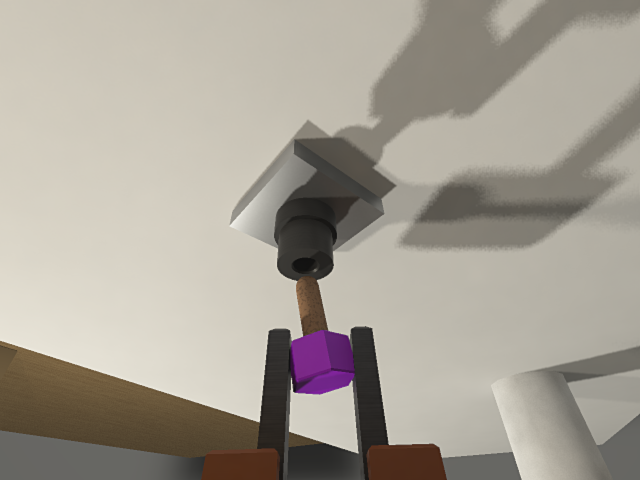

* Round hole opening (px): (305, 266)
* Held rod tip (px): (305, 278)
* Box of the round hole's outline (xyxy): [293, 258, 317, 273]
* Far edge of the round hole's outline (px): (305, 273)
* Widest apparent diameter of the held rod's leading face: 10 px
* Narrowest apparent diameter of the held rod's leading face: 6 px
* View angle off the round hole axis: 54°
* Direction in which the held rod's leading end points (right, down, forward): [-0.18, -0.74, 0.65]
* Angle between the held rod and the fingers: 9°
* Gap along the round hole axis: 2.9 mm
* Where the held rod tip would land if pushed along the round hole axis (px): (305, 272)
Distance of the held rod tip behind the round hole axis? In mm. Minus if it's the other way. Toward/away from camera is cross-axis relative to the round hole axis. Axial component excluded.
3.9
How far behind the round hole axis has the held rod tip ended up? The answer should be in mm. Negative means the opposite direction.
3.9
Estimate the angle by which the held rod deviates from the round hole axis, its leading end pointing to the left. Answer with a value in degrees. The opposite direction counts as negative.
9
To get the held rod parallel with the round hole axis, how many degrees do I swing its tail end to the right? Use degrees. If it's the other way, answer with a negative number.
-9
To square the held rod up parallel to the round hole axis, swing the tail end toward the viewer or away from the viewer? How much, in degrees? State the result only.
Away, 2°
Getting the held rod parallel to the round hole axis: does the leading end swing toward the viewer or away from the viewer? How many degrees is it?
Toward, 2°
